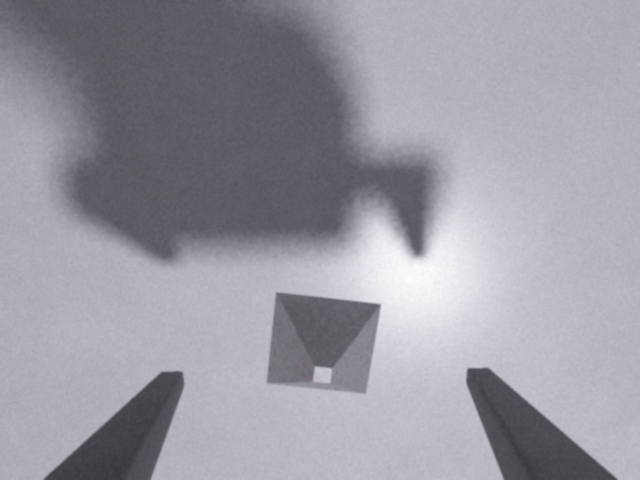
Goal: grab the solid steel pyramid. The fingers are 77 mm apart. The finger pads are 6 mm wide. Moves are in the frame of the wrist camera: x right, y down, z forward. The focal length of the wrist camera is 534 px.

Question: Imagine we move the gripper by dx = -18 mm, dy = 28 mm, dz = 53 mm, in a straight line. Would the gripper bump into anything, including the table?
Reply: No.
